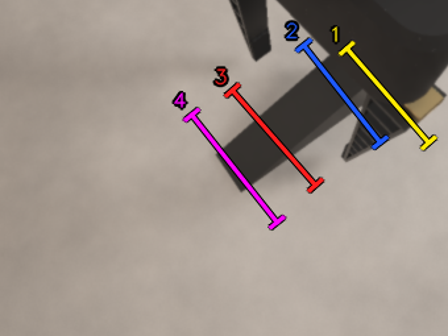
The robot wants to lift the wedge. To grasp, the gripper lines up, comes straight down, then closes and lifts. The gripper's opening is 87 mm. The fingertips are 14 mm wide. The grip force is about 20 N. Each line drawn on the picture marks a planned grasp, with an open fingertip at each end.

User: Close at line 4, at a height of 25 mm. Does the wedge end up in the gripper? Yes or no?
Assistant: No
